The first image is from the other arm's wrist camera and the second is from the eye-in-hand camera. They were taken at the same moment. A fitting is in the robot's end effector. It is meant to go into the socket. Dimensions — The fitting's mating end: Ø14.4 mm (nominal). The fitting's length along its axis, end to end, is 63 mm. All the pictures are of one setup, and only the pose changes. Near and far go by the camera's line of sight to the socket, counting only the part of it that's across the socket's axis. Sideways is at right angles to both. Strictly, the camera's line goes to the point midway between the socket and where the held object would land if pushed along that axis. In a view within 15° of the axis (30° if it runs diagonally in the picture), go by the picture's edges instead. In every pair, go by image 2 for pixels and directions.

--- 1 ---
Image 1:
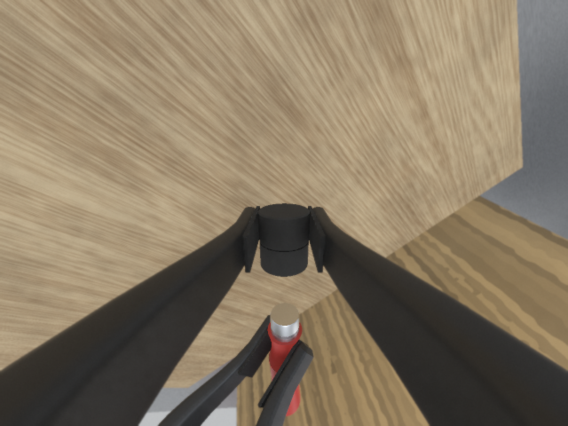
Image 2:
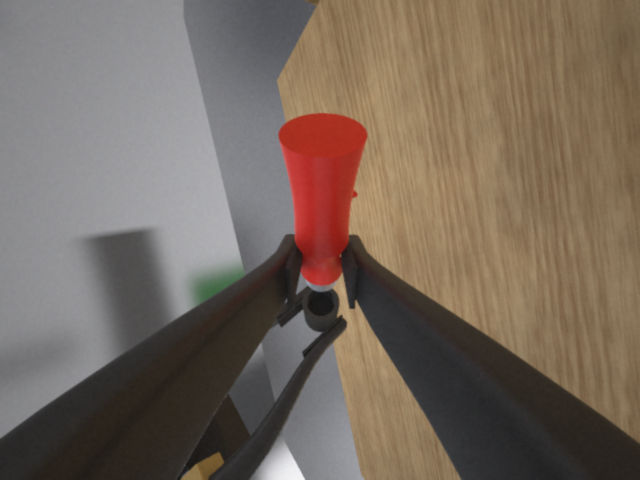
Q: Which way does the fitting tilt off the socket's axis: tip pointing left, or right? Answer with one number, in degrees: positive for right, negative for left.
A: 0
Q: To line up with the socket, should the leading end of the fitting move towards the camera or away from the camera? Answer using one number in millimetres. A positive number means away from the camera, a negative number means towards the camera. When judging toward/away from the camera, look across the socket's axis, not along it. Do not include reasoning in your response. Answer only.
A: 0
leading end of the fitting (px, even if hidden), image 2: (321, 276)

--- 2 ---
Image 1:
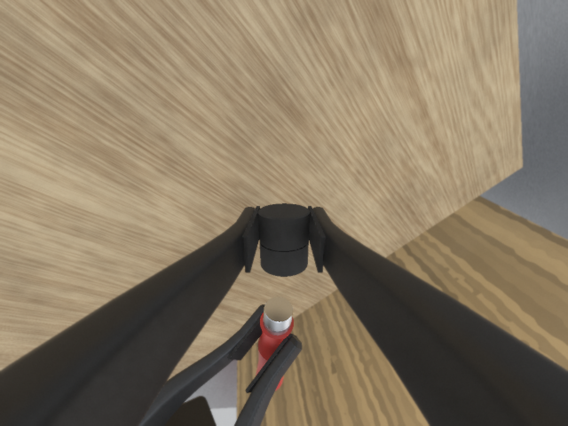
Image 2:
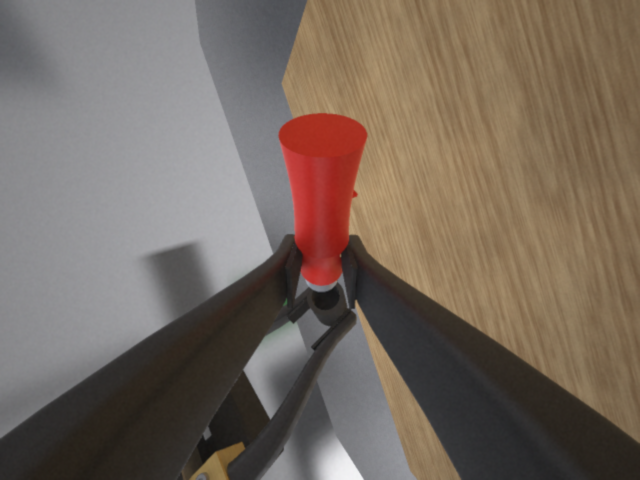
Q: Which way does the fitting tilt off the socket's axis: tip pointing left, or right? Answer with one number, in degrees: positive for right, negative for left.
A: -10
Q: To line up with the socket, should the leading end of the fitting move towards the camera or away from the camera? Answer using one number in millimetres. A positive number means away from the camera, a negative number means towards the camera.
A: 2
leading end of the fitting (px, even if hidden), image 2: (321, 276)

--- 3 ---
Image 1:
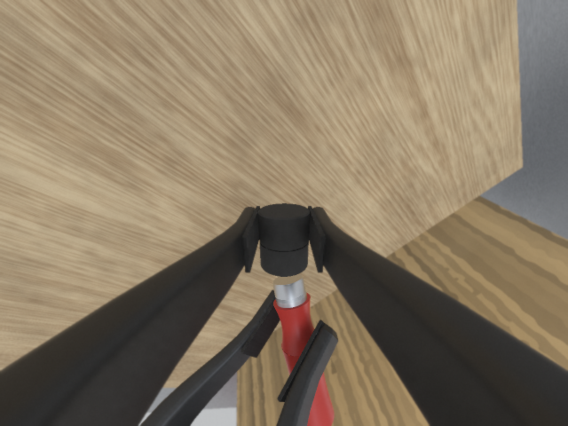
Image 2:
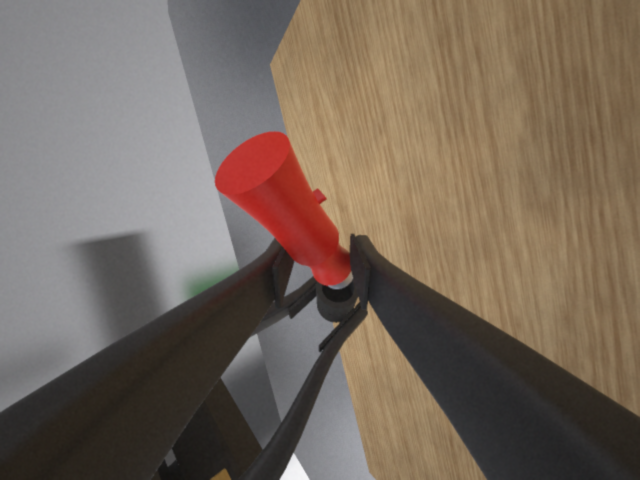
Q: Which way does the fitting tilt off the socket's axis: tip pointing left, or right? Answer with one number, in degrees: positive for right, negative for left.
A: 19
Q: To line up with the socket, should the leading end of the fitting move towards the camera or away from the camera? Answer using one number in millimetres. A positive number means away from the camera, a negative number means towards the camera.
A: -2
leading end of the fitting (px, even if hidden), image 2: (338, 273)

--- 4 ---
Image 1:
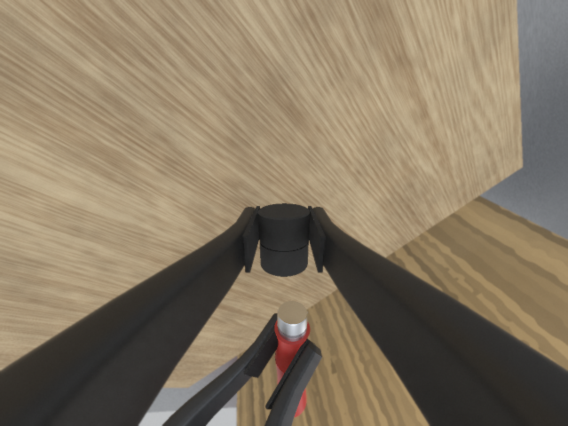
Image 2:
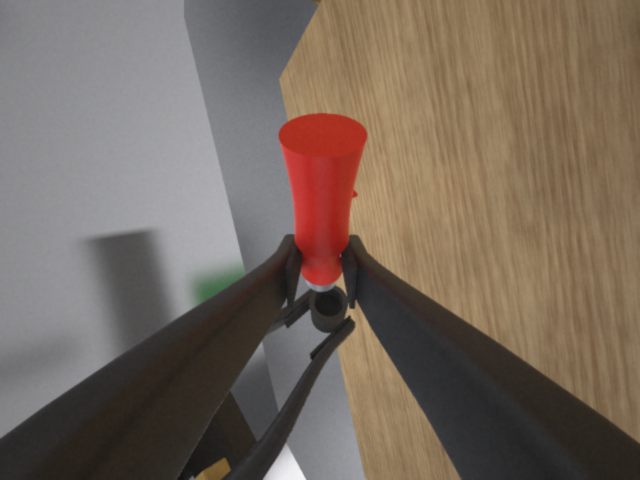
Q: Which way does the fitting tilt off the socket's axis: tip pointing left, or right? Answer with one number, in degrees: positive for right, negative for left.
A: 0
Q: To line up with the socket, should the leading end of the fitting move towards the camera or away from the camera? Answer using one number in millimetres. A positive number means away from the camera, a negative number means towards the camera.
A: -1
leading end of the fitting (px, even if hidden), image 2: (321, 276)

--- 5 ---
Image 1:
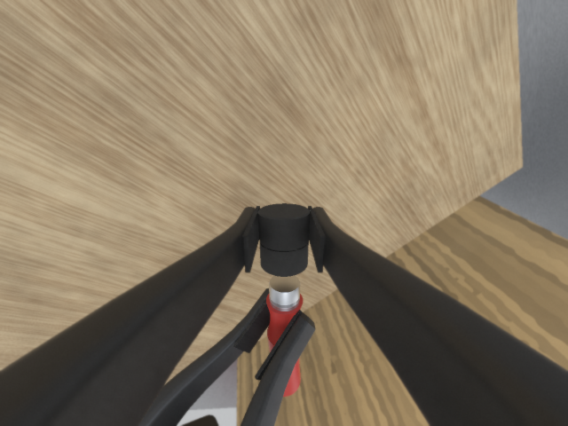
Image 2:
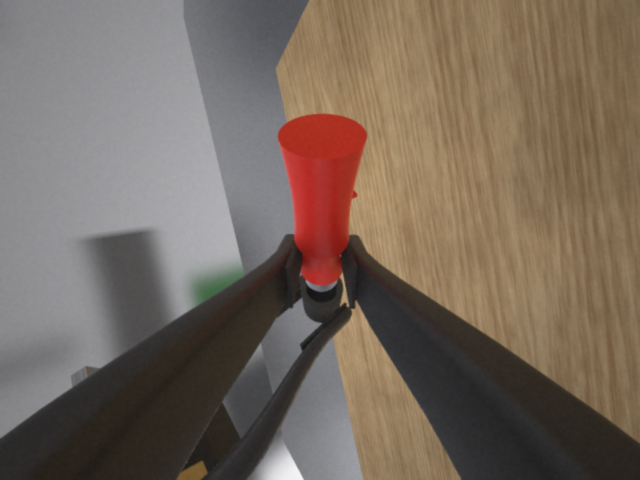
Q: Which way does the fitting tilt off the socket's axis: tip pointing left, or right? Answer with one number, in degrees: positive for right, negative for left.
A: 0
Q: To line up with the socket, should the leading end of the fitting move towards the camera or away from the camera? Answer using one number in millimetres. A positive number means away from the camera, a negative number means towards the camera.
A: 0
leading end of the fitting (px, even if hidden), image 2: (321, 276)

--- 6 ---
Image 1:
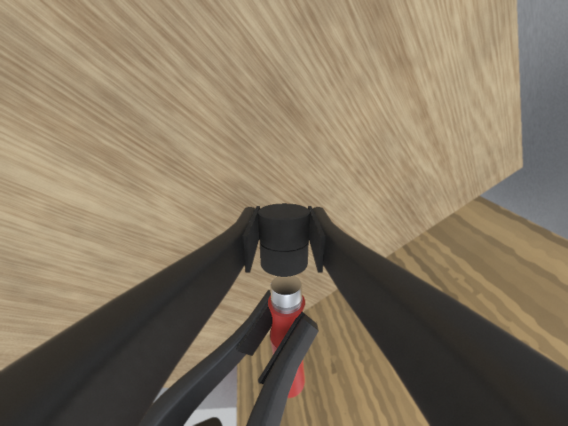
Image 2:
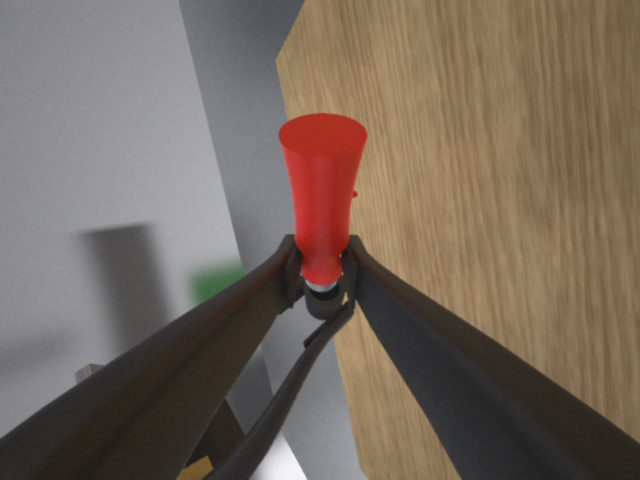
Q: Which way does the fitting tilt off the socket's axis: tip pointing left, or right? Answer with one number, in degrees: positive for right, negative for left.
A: 1
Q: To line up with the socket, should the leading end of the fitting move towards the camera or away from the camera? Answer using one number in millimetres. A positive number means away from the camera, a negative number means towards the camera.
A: 1
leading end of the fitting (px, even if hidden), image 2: (321, 276)
